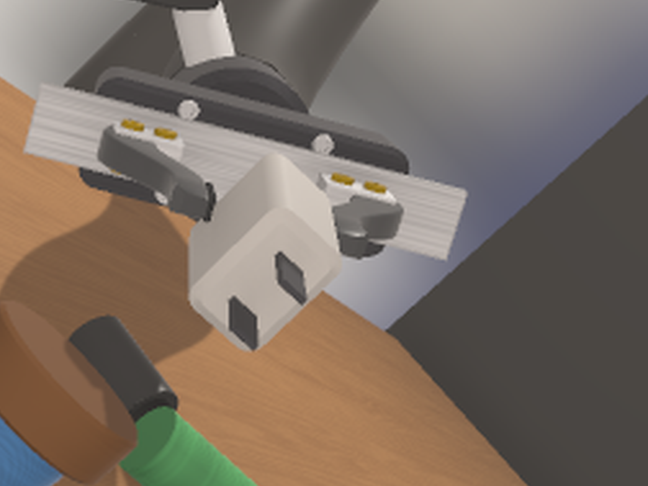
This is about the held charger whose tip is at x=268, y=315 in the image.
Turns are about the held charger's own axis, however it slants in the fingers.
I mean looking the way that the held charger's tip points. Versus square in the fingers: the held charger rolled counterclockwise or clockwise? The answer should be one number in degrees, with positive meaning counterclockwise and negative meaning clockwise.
28
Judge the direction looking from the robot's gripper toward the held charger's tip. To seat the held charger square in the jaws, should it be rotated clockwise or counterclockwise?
clockwise
